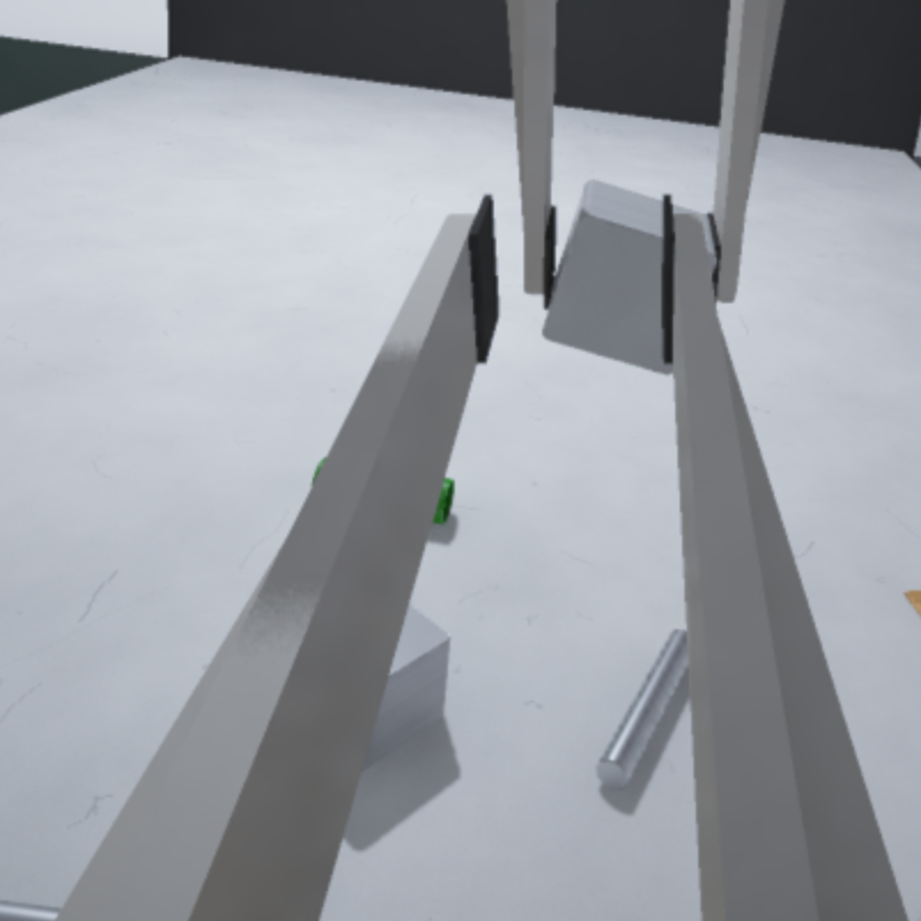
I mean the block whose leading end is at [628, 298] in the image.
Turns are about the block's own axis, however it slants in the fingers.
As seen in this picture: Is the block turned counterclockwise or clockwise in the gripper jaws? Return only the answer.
Clockwise
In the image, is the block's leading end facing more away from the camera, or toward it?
Toward
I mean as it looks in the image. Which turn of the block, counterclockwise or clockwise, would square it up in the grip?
Counterclockwise
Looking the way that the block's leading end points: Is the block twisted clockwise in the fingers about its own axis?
No
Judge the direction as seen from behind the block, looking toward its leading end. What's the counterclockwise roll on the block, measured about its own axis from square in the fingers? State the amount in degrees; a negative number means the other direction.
15
